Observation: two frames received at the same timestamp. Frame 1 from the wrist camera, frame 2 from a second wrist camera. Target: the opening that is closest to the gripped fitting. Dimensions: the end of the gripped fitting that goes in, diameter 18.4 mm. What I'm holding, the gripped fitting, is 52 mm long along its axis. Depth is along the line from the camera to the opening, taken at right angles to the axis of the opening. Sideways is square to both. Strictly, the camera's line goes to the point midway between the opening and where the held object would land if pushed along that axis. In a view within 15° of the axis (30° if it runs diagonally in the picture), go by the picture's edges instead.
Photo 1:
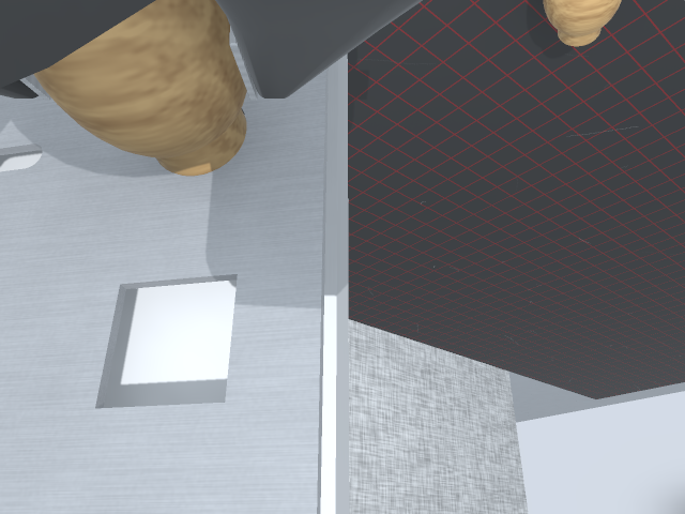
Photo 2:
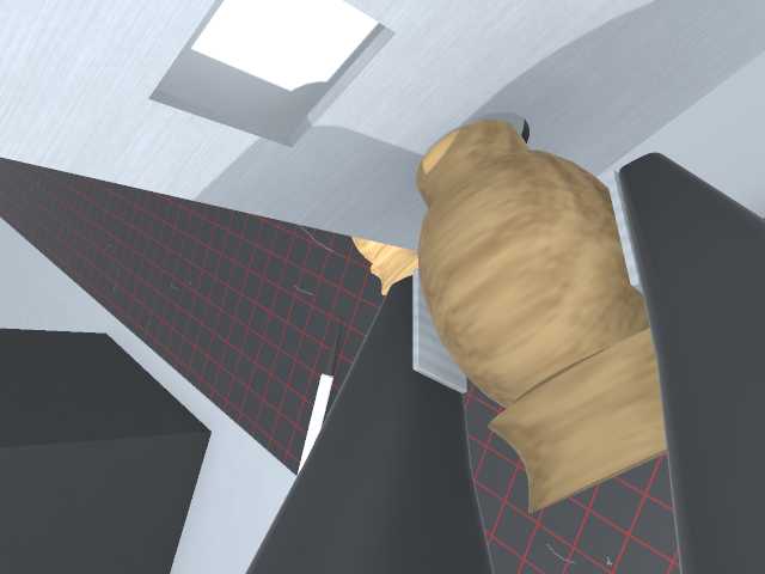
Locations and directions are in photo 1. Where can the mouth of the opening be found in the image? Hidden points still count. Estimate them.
(199, 133)
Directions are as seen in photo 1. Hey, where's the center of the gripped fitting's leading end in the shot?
(202, 139)
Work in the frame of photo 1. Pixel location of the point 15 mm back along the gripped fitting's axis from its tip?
(166, 80)
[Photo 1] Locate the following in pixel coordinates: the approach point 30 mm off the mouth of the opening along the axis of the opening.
(117, 2)
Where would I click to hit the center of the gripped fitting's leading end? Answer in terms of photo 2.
(466, 158)
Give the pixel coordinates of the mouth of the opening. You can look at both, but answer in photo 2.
(475, 155)
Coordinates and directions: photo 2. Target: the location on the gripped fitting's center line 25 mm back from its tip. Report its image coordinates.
(538, 287)
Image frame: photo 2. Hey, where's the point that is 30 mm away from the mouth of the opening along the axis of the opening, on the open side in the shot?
(560, 311)
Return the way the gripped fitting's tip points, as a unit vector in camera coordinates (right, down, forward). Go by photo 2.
[-0.37, -0.84, 0.40]
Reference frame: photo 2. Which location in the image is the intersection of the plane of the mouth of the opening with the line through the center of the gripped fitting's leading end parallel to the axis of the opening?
(465, 156)
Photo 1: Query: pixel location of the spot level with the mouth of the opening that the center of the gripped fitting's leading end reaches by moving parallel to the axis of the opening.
(203, 140)
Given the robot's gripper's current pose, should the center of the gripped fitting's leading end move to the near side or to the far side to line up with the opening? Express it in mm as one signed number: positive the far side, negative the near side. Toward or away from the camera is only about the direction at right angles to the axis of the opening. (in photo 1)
2.1
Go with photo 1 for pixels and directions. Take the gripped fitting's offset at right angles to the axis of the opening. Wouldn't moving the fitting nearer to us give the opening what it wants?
No
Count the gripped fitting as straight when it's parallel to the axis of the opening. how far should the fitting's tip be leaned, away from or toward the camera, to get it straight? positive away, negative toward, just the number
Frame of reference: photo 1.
+2°
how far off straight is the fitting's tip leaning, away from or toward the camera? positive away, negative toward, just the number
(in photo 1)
-2°
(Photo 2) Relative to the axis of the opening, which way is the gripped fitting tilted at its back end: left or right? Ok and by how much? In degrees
right, 1°
